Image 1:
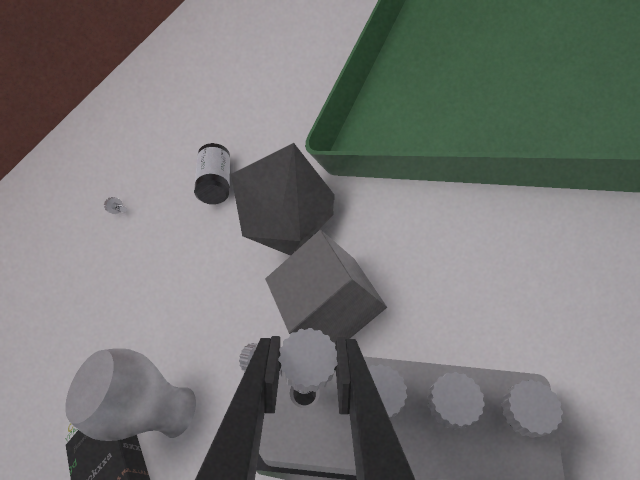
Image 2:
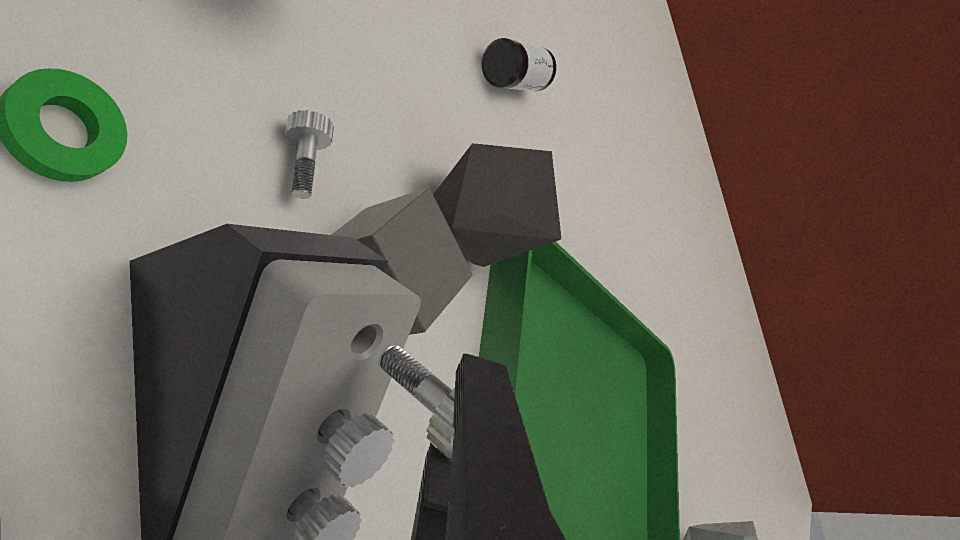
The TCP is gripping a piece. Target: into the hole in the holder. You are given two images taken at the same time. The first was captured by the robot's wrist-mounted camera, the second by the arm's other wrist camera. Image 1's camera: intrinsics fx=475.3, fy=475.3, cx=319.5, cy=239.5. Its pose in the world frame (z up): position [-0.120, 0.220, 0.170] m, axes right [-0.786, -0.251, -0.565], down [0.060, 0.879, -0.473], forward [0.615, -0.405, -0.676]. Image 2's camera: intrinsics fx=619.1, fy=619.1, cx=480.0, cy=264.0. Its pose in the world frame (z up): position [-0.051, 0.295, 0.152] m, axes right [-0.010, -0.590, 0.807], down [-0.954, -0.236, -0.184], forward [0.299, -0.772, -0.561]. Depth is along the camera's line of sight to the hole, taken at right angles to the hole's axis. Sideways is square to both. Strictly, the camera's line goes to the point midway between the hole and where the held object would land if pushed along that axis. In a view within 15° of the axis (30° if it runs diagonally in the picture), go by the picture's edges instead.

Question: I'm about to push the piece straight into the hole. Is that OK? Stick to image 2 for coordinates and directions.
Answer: No. Move the piece 0.6 mm toward the bottom of the picture and 0.8 mm toward the viewer. Then push it straight in.
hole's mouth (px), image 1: (304, 392)
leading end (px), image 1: (304, 383)
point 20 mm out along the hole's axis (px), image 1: (304, 374)
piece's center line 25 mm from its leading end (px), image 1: (308, 356)
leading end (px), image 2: (389, 356)
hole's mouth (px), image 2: (366, 342)
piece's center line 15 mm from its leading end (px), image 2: (438, 397)
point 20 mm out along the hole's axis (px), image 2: (431, 393)
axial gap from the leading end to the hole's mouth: 6.1 mm
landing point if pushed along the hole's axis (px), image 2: (370, 341)
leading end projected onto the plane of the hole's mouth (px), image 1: (304, 389)
